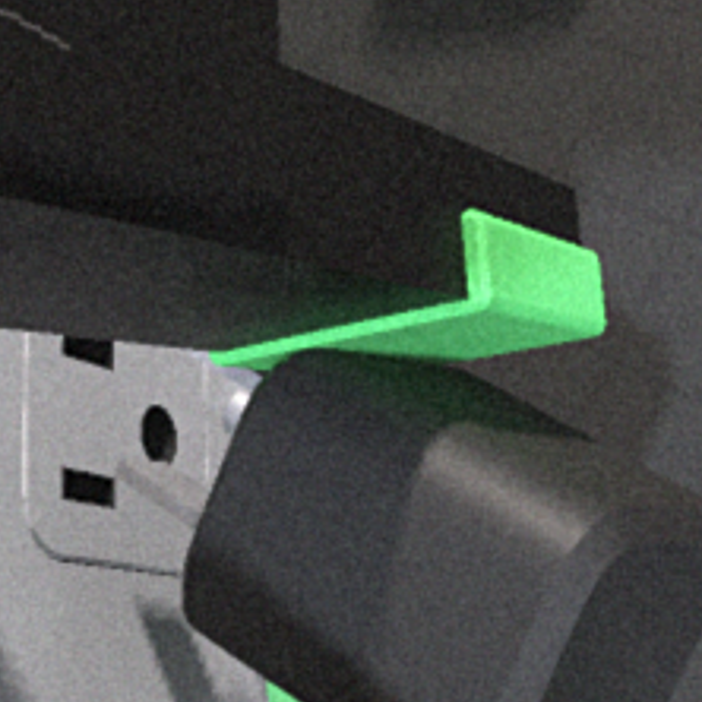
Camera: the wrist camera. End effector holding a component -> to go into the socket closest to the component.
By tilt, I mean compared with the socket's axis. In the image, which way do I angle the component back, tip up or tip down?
Tip down
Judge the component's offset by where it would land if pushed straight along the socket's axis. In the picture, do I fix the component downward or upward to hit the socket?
Fix it downward in the picture.
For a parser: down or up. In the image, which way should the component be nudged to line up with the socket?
down
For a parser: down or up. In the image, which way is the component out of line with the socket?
up
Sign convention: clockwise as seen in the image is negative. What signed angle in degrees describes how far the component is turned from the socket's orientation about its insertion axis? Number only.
7
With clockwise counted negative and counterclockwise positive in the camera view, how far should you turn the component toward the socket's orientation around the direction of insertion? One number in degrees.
-7°
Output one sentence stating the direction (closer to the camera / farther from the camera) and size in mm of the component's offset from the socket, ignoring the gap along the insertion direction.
The component is 1.2 mm farther from the camera.
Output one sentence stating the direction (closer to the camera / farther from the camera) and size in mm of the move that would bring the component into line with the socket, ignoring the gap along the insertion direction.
Move it 1.2 mm closer to the camera.
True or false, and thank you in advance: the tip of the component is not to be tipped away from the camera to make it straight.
True
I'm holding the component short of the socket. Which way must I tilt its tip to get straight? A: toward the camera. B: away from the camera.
A
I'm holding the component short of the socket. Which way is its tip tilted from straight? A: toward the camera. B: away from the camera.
B
